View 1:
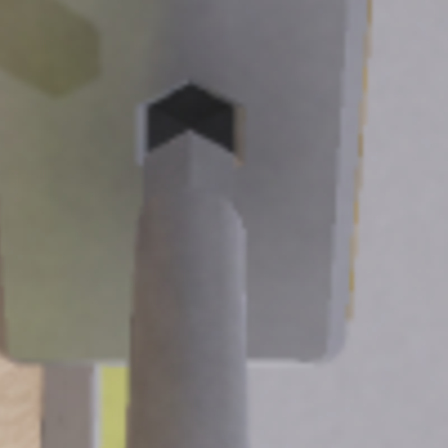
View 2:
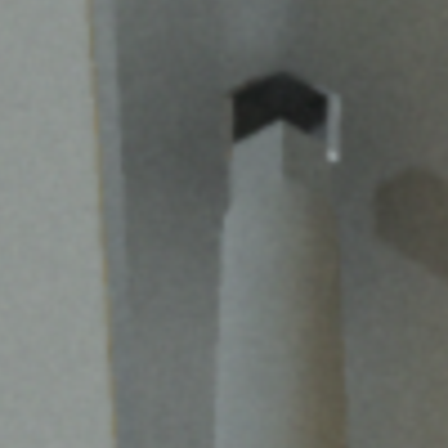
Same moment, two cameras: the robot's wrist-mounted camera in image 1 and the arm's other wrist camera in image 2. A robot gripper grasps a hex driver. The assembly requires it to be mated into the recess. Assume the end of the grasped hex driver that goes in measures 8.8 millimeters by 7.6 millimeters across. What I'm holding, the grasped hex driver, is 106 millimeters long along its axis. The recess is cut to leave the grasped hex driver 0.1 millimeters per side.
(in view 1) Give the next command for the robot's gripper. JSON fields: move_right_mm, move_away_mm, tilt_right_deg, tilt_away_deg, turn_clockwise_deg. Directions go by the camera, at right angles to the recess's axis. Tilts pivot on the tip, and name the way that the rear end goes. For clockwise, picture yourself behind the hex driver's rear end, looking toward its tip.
{"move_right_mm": 0.0, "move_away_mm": 0.0, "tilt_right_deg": 0, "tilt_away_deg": 0, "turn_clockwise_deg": 0}
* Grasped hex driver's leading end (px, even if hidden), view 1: (189, 174)
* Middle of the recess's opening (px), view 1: (190, 135)
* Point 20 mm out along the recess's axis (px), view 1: (189, 253)
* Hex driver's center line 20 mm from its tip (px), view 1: (188, 301)
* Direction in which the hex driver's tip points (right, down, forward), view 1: [-0.01, -0.67, 0.74]
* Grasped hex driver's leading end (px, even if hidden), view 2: (280, 168)
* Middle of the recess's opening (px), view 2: (280, 126)
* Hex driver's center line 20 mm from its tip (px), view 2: (281, 304)
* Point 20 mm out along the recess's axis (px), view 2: (280, 254)
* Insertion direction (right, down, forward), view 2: [0.00, -0.67, 0.74]
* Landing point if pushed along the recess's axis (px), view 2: (281, 126)
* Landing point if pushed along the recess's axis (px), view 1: (190, 136)
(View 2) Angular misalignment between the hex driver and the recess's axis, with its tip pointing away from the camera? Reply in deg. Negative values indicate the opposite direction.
0
